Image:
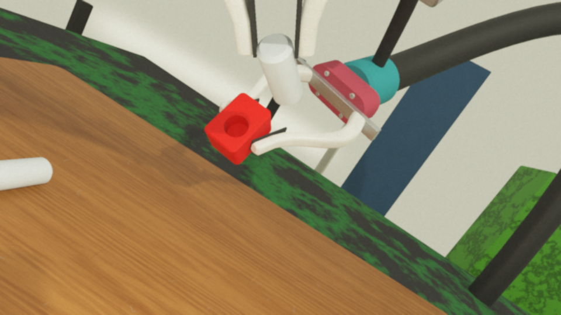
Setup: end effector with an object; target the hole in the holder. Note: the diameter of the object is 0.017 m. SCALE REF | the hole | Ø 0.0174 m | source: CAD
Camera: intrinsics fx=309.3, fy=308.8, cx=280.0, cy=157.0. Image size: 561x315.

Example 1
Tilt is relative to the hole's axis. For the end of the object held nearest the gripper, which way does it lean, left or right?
left
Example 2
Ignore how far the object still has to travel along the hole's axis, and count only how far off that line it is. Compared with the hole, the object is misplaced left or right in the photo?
Right
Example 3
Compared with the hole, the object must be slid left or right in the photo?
Left
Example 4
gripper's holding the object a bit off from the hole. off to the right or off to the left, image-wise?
to the right
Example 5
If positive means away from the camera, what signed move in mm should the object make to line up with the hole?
+5.8 mm
